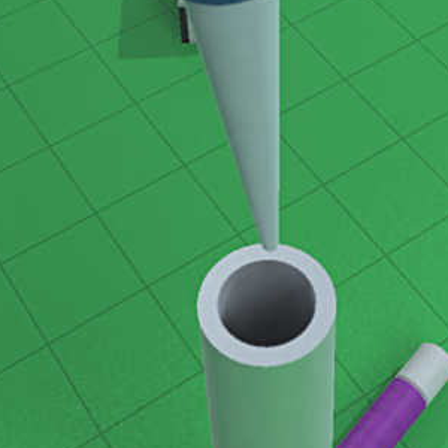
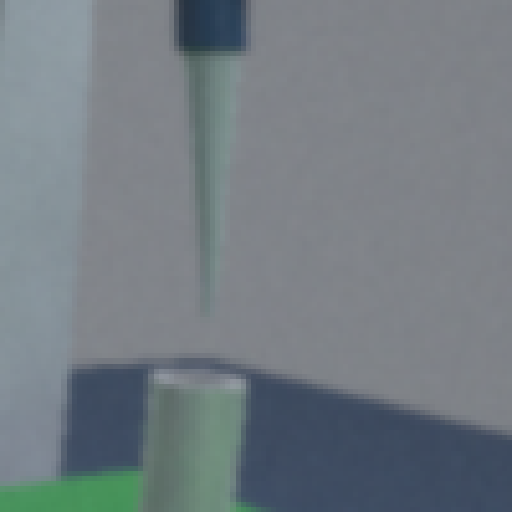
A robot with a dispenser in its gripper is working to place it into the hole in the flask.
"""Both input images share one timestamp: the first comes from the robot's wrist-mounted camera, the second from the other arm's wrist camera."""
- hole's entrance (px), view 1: (266, 302)
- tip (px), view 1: (270, 244)
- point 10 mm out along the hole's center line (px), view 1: (264, 256)
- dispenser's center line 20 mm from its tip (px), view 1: (254, 141)
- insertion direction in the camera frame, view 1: [0.00, 0.75, 0.66]
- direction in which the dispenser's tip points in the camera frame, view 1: [0.07, 0.73, 0.68]
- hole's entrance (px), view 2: (198, 379)
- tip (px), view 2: (207, 316)
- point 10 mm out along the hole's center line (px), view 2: (204, 324)
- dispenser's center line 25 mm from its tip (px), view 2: (210, 179)
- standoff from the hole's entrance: 11.5 mm
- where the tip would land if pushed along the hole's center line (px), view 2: (202, 378)
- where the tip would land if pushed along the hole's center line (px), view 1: (272, 297)

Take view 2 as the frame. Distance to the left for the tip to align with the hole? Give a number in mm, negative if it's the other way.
0.6

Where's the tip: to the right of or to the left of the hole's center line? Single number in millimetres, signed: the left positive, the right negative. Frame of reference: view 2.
-0.6

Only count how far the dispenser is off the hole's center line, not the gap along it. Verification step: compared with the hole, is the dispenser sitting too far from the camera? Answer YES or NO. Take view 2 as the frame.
YES

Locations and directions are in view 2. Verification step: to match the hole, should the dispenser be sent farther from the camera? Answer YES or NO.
NO

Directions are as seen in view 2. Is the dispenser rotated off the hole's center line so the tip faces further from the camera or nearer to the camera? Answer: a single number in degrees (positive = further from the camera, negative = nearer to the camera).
2

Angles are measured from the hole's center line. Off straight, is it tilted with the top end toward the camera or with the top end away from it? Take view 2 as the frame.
Top toward

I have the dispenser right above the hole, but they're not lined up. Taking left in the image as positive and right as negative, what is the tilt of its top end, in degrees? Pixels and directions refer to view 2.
3°
